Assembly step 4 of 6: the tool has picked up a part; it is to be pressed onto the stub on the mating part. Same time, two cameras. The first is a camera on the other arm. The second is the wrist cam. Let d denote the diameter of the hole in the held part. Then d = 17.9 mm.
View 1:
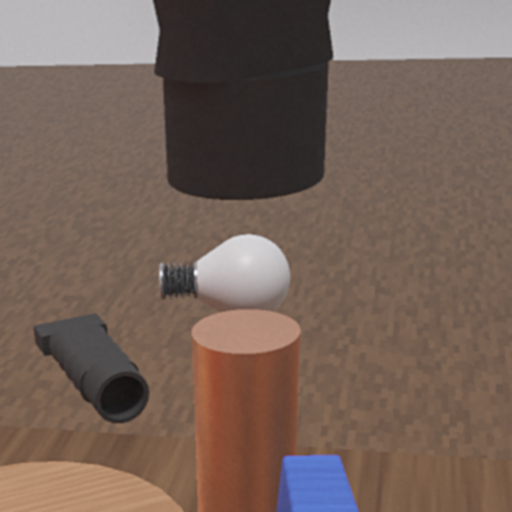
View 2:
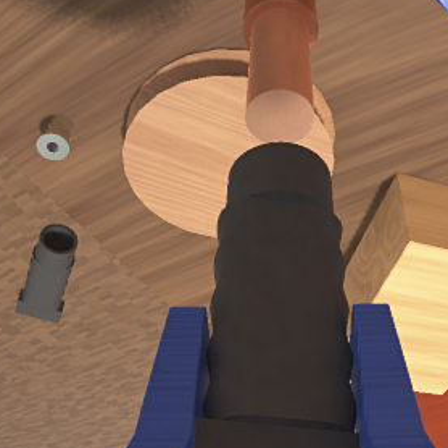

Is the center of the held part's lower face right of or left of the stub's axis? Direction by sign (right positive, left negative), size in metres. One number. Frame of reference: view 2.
0.000
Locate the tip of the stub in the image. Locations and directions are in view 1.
[245, 330]
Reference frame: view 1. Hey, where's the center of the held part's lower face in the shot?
[245, 177]
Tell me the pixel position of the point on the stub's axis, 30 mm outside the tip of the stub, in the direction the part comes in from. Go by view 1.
[245, 125]
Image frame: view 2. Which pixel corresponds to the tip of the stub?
[279, 118]
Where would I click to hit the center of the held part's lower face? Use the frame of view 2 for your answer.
[279, 181]
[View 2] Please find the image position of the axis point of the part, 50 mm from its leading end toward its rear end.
[280, 386]
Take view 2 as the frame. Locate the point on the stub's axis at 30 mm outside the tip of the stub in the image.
[279, 204]
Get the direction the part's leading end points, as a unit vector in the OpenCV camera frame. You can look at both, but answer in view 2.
[-0.02, -0.82, 0.57]
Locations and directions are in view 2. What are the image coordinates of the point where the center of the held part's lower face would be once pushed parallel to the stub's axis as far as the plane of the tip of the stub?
[279, 118]
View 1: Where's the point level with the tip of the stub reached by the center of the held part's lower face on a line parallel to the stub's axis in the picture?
[245, 330]
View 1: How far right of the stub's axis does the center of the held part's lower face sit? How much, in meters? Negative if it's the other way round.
0.000
